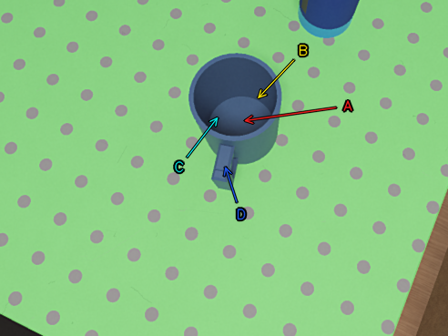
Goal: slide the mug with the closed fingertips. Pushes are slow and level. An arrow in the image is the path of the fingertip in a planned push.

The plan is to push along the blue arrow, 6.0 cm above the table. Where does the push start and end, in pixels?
From (236, 202) to (225, 167)

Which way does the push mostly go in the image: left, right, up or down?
up

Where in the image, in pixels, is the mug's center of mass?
(237, 123)

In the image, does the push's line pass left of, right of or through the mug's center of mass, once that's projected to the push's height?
Left of it

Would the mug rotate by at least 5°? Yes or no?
Yes
